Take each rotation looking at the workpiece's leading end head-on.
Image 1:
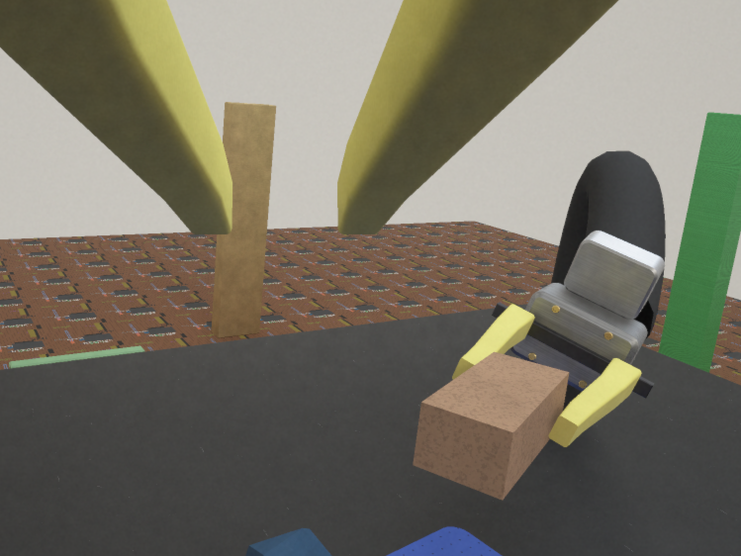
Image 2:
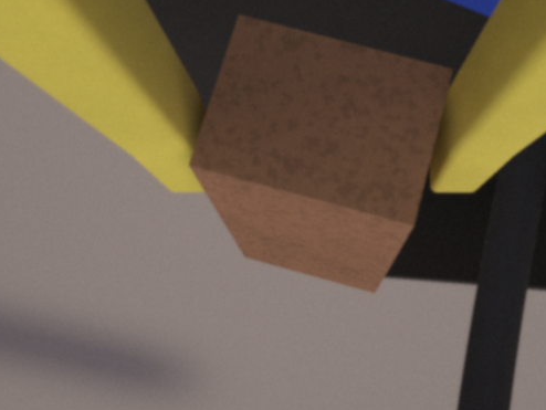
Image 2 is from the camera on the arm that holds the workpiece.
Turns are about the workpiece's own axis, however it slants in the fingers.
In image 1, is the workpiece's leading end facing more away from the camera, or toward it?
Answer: toward
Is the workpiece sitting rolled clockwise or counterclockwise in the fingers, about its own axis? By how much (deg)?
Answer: 16° counterclockwise
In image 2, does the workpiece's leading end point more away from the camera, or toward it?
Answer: away
